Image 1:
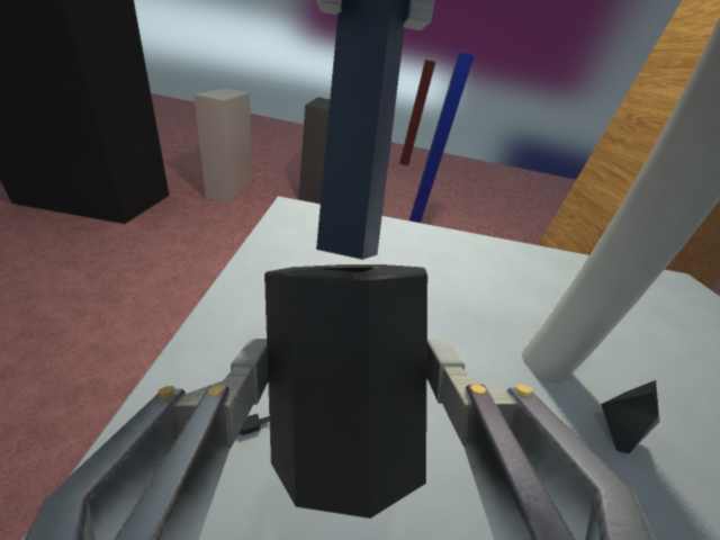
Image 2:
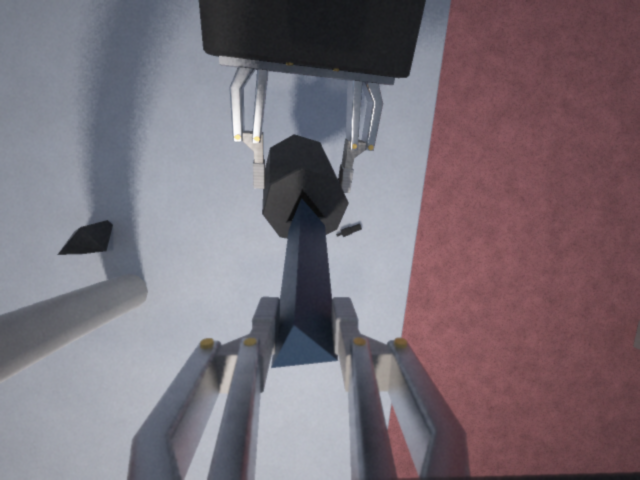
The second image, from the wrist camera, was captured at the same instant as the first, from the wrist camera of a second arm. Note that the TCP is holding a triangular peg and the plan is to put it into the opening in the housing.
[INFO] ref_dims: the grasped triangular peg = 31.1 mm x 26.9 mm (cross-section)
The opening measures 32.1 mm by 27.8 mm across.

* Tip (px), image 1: (351, 254)
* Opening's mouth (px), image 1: (351, 268)
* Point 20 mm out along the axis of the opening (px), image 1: (351, 224)
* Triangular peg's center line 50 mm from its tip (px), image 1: (364, 142)
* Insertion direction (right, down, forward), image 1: [0.01, 1.00, 0.08]
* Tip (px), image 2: (305, 218)
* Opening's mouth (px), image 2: (304, 210)
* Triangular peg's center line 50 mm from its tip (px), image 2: (304, 253)
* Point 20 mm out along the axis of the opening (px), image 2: (307, 223)
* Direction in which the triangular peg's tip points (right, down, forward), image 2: [-0.03, -0.54, 0.84]
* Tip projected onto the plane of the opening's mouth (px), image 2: (304, 214)
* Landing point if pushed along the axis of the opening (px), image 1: (352, 268)
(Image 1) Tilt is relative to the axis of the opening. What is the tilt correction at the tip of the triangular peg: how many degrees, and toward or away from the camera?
4° toward the camera
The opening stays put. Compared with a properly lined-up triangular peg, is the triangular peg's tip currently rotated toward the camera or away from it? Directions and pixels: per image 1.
The tip is rotated 4° away from the camera.
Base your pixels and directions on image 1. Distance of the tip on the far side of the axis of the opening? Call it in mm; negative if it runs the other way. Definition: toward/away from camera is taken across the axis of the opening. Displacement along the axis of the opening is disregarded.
4
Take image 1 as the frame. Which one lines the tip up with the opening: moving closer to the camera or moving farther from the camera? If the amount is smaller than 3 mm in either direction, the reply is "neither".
Closer
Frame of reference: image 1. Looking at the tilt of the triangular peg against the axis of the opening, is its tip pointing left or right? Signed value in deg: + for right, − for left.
-7
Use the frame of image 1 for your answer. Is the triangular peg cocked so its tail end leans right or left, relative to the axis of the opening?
Right
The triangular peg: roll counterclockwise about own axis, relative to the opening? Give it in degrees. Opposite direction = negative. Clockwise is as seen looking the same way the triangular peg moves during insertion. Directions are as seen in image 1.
3
